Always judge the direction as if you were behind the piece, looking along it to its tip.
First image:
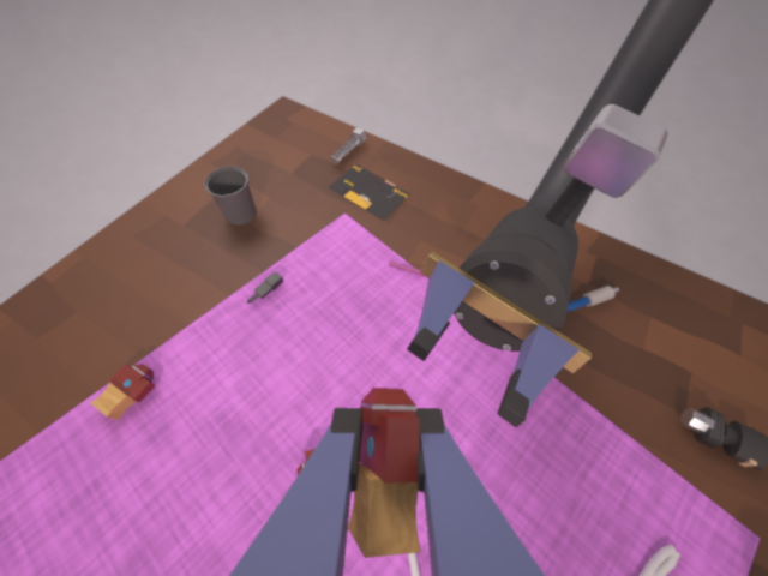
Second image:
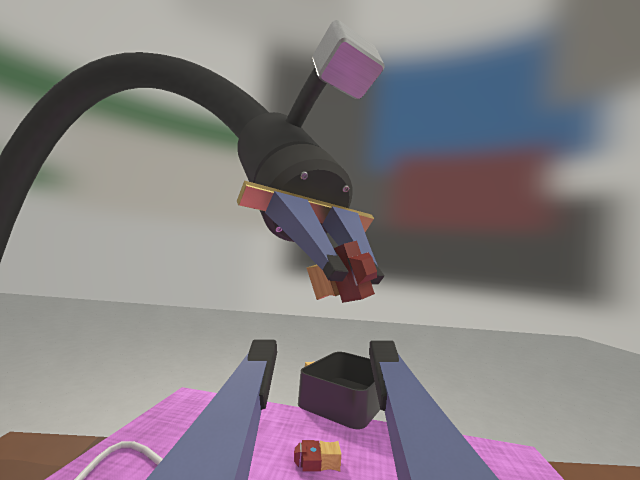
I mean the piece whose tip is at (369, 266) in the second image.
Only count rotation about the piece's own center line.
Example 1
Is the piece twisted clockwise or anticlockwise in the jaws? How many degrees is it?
19° clockwise
